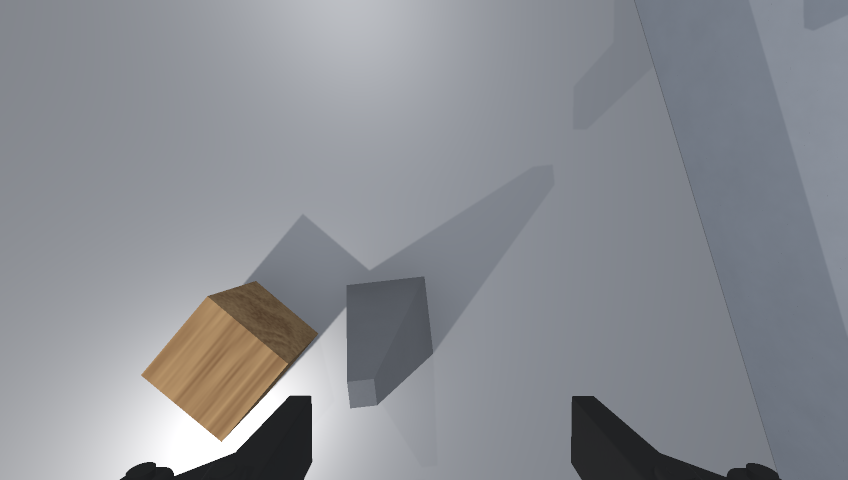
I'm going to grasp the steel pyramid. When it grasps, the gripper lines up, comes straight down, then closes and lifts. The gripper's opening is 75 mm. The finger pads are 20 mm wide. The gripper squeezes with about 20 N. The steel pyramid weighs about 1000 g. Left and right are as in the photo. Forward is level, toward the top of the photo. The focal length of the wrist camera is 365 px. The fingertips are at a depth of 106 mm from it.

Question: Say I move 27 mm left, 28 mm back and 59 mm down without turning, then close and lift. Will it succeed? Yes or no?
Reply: No

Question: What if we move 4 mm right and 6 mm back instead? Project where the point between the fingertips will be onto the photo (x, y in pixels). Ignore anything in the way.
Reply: [453, 450]

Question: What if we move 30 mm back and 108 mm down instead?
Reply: [432, 378]

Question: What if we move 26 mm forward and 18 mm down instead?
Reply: [439, 323]
